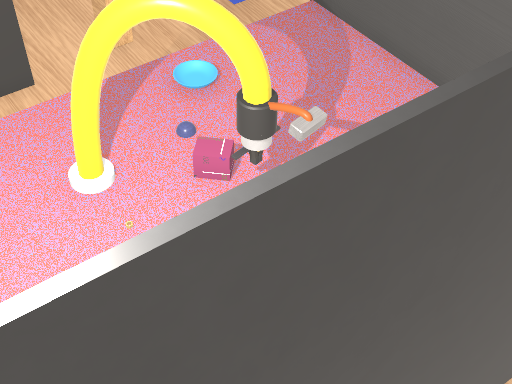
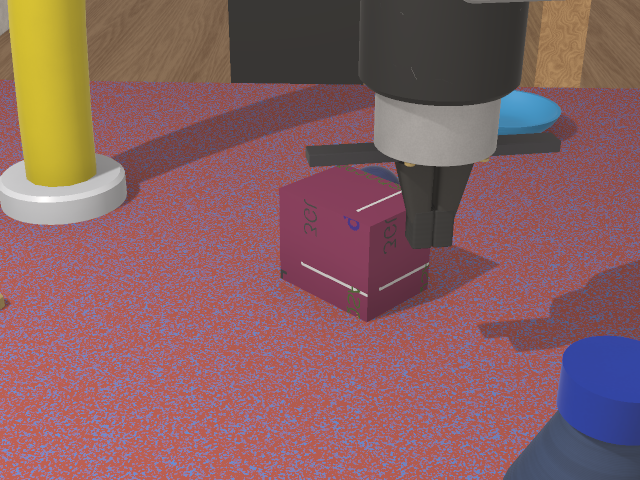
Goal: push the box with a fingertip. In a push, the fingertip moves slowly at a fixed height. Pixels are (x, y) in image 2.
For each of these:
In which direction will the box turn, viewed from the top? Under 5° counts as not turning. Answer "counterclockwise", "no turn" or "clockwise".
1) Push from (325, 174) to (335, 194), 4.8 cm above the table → no turn
